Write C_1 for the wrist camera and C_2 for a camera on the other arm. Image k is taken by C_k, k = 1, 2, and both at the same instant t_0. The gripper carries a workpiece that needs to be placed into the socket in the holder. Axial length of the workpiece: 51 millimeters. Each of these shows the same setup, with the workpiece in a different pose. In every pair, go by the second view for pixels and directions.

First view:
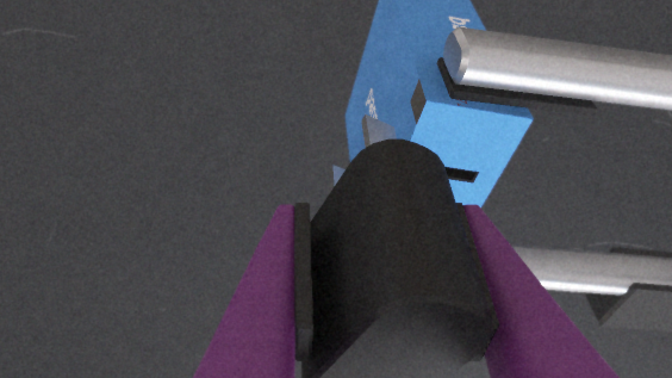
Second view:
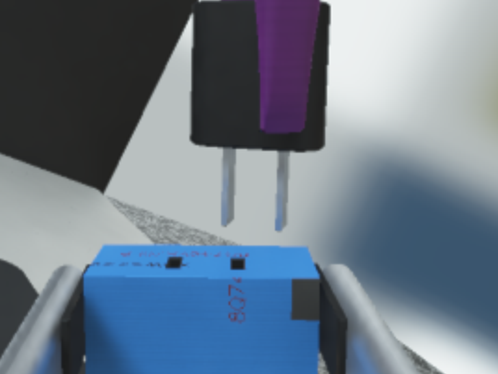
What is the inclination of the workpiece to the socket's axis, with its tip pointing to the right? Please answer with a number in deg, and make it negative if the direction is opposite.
-1
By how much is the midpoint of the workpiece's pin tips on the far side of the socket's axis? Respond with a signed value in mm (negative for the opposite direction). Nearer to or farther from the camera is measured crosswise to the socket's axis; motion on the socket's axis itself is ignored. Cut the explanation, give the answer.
23
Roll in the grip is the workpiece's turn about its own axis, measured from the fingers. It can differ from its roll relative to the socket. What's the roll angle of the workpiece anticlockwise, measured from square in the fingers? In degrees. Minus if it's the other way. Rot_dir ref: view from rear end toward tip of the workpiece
-25
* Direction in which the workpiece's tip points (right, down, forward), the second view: [-0.02, 0.99, 0.13]

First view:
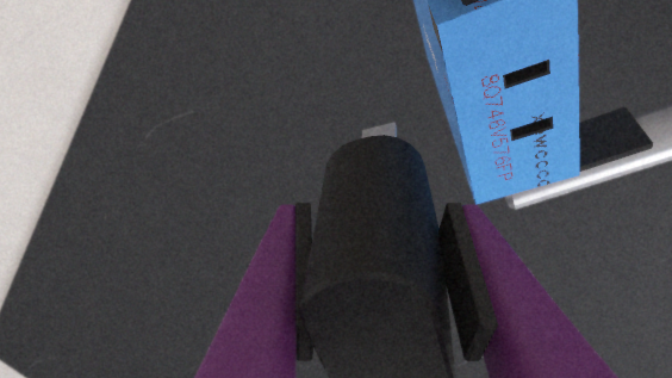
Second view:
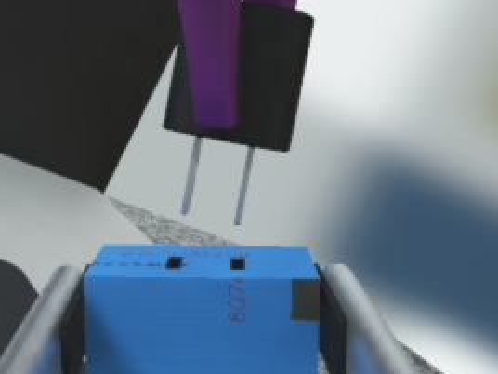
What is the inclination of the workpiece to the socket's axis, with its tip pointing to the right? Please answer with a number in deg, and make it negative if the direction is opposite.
-11
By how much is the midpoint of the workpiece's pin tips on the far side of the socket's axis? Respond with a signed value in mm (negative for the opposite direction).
28
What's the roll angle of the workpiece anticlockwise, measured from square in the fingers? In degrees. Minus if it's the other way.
20
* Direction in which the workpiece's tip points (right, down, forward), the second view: [-0.18, 0.98, 0.06]

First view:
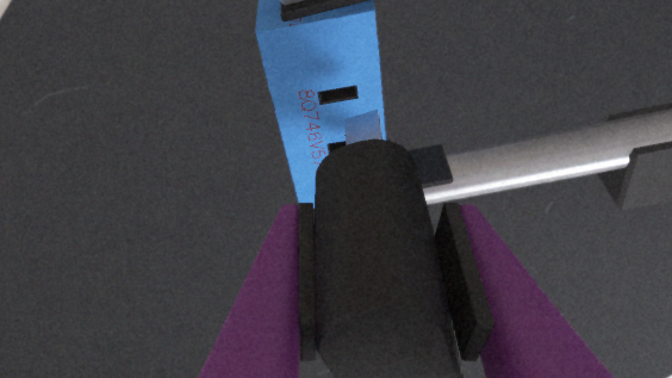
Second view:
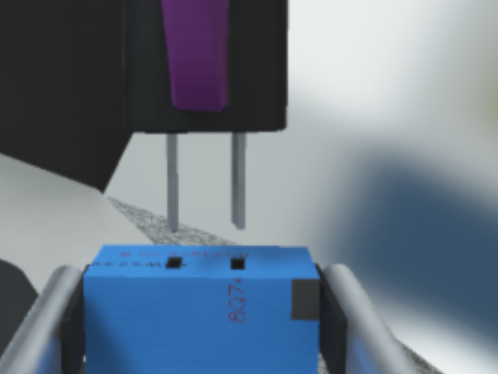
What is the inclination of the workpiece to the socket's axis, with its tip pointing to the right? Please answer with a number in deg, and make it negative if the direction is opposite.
0
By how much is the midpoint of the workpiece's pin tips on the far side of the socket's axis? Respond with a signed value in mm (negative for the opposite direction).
-5
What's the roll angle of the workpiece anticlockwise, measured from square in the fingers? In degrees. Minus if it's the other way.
21
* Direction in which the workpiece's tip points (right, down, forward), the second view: [0.00, 0.99, 0.11]
